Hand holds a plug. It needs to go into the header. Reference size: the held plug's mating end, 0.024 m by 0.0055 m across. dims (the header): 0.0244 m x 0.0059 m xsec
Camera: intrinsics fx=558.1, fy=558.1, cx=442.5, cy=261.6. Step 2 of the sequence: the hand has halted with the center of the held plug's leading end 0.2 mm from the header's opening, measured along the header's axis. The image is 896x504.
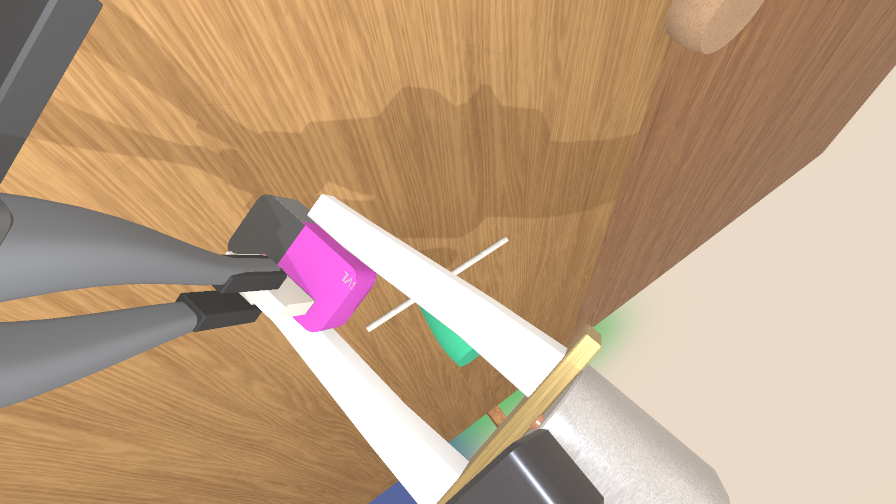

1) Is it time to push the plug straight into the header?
Yes. It's lined up and straight, so guide it straight in.
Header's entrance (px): [285, 283]
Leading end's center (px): [285, 283]
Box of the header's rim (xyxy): [255, 253, 315, 314]
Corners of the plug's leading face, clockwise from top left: [265, 254], [315, 301], [305, 314], [256, 267]
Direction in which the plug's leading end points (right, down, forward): [0.29, 0.00, 0.96]
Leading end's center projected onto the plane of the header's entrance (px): [285, 283]
